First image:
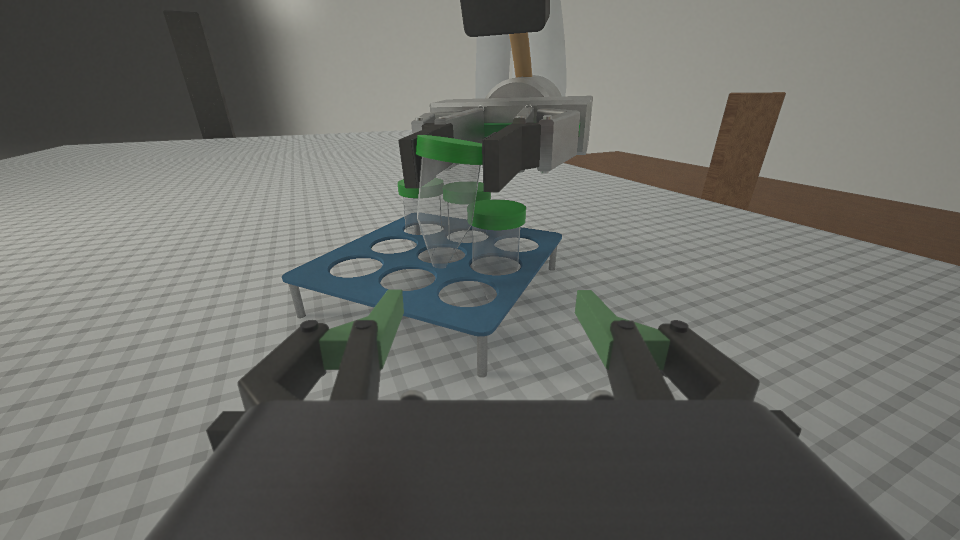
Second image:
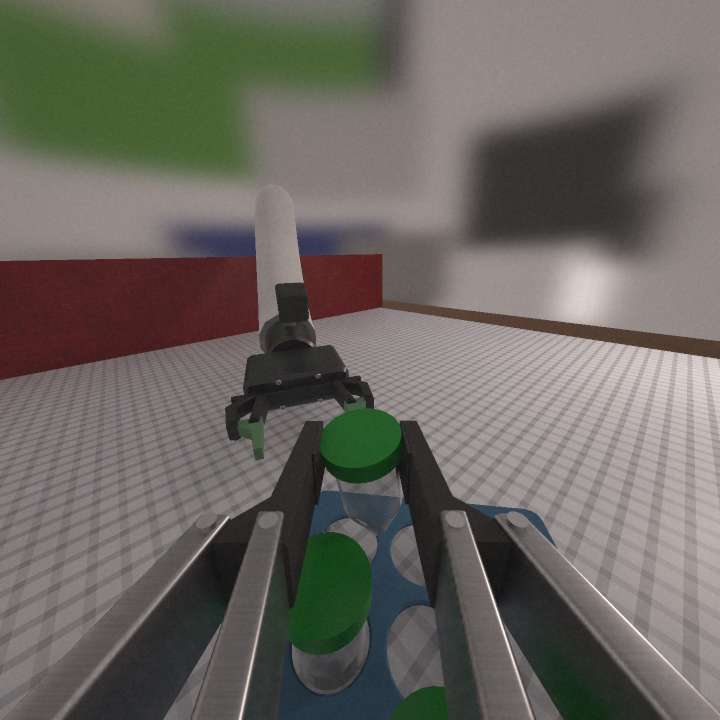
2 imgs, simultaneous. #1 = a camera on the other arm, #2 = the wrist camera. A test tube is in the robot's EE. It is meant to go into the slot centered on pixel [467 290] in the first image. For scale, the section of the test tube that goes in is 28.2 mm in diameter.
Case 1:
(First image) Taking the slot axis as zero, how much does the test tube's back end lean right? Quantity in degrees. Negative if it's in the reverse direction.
9
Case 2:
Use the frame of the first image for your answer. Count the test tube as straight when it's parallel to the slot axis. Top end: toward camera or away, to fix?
toward
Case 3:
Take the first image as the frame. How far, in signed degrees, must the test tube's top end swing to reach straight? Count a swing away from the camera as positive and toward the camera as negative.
-3°
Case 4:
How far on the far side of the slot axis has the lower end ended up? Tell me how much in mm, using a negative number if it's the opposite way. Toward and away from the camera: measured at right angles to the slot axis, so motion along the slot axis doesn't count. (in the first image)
8
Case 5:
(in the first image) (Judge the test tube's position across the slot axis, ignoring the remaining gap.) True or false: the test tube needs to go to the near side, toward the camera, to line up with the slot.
True
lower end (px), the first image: (439, 266)
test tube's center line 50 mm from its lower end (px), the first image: (450, 170)
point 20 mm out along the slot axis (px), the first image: (467, 256)
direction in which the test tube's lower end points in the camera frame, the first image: [-0.15, 0.91, 0.38]
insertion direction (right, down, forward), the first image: [0.00, 0.90, 0.44]
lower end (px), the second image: (378, 528)
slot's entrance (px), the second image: (348, 541)
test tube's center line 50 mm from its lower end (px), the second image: (364, 458)
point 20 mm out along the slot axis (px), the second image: (346, 514)
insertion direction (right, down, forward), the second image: [0.03, 0.94, 0.35]
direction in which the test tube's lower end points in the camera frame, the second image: [0.15, 0.88, 0.44]
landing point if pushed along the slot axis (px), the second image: (378, 544)
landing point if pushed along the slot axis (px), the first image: (440, 285)
